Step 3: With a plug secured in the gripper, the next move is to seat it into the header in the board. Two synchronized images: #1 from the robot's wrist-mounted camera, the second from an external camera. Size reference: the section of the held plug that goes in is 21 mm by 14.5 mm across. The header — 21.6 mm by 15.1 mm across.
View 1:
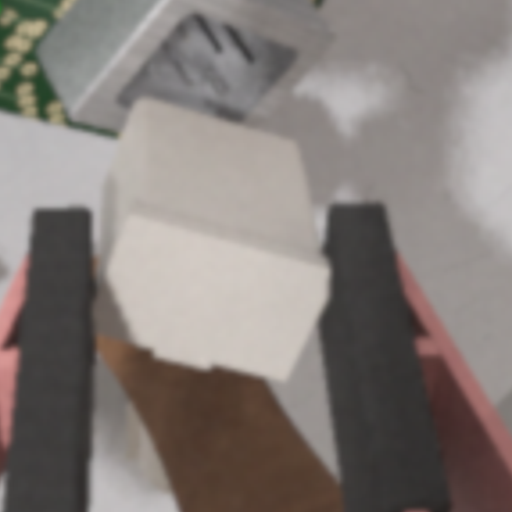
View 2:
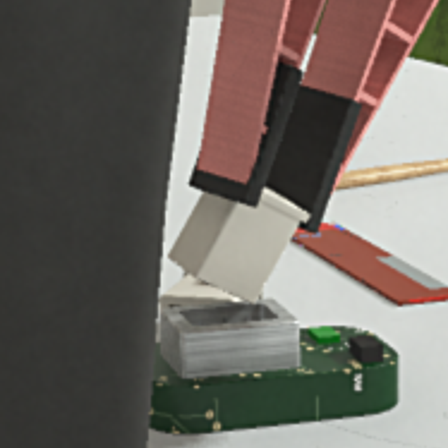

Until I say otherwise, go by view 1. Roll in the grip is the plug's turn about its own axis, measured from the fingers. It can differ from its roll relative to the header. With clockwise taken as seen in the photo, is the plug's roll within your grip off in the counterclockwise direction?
No
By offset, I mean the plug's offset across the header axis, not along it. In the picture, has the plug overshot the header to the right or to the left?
It has overshot to the left.
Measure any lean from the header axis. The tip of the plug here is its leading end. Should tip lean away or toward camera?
toward
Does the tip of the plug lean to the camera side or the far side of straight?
It leans to the far side, by 28°.
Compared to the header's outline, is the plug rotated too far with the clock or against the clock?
against
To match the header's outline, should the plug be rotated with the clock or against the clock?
with
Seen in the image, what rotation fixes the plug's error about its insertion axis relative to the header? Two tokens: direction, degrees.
clockwise 17
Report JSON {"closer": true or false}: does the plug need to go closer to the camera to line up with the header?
{"closer": true}
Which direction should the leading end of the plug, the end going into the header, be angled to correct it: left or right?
left
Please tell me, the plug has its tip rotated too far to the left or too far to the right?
Too far to the right.
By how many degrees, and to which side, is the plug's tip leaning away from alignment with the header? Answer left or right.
13 degrees, right
